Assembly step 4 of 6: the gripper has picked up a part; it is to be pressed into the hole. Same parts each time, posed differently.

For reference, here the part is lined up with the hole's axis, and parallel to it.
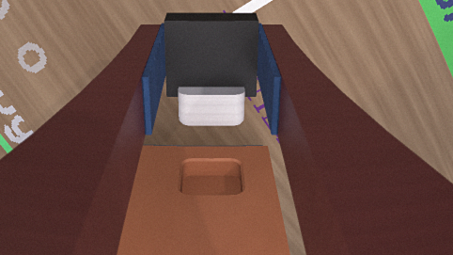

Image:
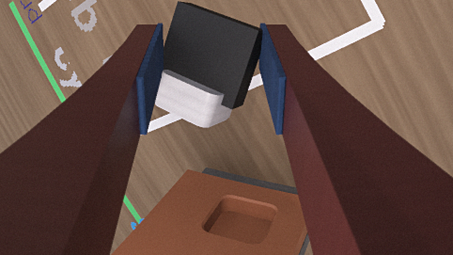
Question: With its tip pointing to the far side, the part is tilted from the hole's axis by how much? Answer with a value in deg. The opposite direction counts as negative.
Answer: -10
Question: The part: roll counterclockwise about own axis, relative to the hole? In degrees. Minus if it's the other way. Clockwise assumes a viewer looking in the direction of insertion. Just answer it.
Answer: -4
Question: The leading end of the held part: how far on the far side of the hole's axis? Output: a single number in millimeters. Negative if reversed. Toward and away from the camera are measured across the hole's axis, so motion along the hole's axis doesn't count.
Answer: +5
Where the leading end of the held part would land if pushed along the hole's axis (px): [194, 207]

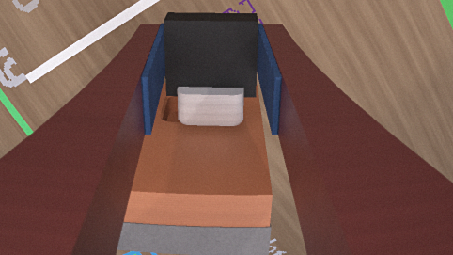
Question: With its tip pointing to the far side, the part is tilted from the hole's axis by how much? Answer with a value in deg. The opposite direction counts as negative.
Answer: 0
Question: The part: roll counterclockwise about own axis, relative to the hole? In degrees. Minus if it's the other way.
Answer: 0
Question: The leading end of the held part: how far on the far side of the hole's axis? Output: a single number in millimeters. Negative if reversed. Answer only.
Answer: -6
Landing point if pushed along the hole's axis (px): [211, 115]

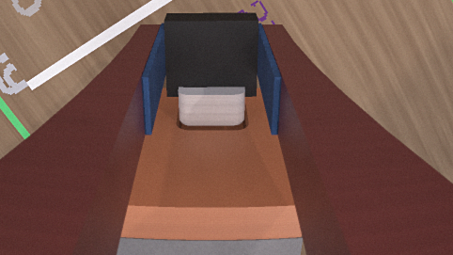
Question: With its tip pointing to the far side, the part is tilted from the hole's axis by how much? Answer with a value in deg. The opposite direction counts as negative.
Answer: 0
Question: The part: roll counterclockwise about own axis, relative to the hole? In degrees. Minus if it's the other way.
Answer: 0
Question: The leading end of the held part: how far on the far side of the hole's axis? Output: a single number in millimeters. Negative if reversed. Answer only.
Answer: 0
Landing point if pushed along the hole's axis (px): [211, 113]

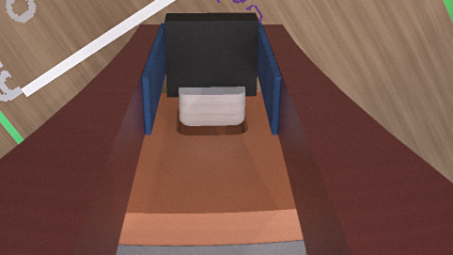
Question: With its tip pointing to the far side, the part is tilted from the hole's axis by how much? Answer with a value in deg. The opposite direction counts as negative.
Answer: 0
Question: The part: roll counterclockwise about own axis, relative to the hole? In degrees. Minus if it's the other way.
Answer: 0
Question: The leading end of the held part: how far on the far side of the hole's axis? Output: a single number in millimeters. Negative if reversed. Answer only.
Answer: 0
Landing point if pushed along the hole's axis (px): [211, 118]

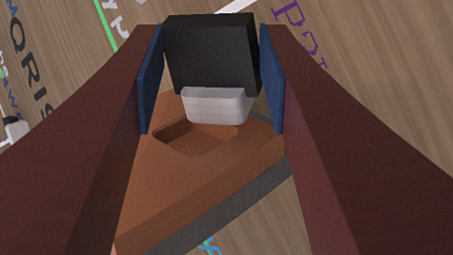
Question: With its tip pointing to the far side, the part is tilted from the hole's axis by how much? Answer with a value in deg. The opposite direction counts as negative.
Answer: +7
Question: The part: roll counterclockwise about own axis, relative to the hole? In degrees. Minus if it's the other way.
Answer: +25
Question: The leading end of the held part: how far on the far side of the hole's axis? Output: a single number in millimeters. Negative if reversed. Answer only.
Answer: +5
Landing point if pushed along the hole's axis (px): [224, 122]

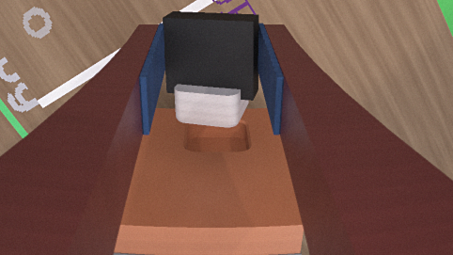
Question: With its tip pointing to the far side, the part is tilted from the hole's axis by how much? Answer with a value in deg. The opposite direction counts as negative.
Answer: -2
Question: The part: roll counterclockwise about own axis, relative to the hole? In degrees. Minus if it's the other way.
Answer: -16
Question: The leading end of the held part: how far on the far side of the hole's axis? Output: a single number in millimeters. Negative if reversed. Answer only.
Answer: -5
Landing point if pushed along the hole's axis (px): [213, 143]

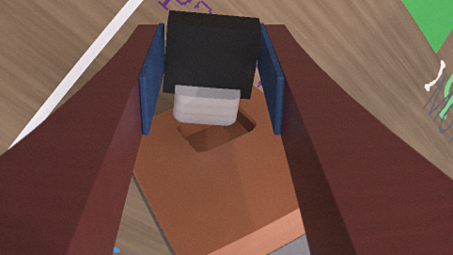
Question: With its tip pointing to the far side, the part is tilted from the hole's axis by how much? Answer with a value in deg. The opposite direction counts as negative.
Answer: +7
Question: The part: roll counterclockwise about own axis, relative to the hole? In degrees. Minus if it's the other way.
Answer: -24
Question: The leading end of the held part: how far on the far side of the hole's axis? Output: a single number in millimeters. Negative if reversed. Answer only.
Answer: +5
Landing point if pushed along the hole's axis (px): [207, 117]
